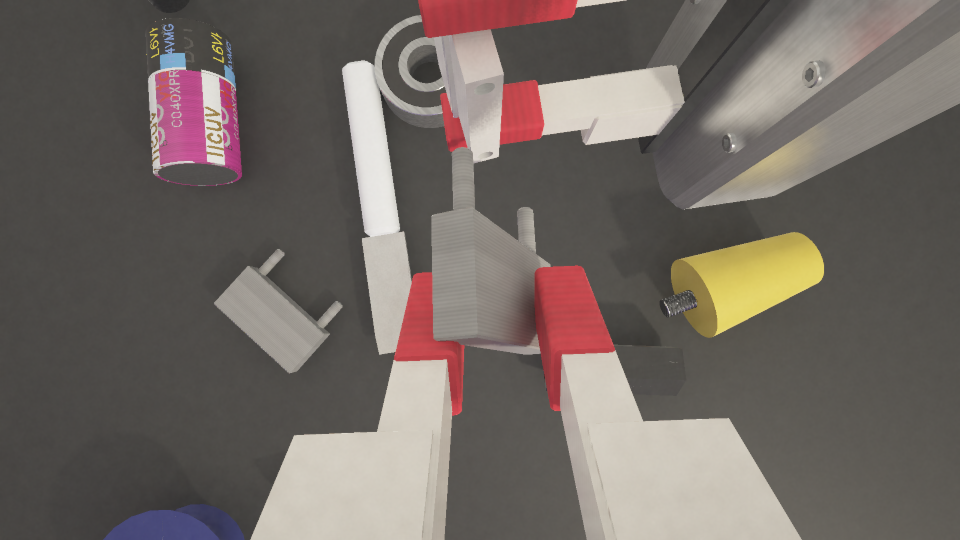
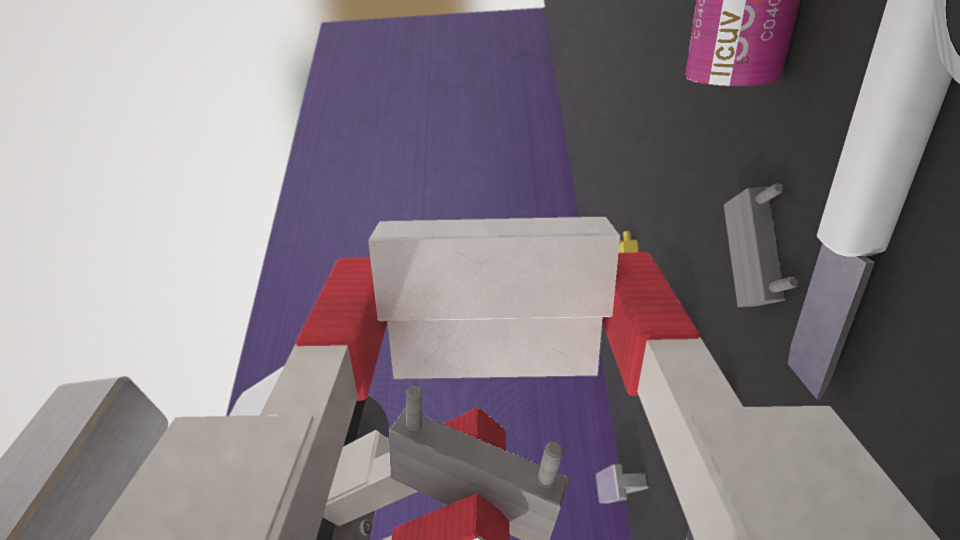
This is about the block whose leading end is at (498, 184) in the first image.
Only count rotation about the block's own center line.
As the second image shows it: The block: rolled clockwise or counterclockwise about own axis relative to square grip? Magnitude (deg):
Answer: 22.8° clockwise
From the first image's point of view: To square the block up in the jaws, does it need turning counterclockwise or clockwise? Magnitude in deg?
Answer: 22.8° clockwise
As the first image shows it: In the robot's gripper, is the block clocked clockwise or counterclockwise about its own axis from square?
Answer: Counterclockwise
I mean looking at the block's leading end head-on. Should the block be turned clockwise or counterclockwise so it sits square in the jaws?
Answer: Counterclockwise
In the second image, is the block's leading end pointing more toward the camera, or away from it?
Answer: Toward
